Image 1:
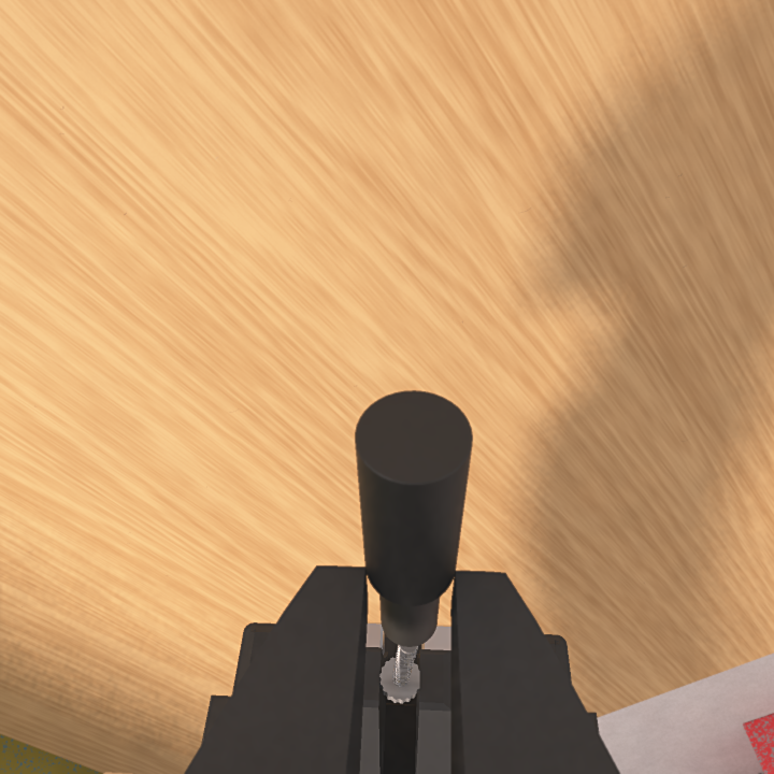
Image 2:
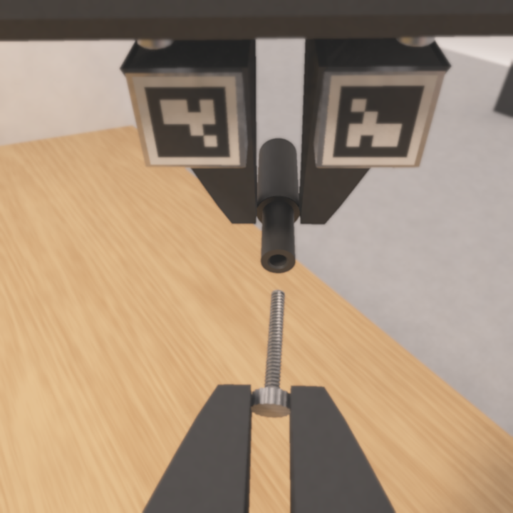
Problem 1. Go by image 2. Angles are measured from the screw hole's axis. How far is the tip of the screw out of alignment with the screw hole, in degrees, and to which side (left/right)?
3.2 degrees, right

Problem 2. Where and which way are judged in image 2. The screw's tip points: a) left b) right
b

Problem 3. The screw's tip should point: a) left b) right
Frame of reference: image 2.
a

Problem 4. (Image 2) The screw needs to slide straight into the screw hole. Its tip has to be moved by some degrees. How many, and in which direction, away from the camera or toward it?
5.8 degrees, away from the camera.

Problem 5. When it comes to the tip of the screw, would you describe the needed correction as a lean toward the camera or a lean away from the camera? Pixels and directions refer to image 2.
Away
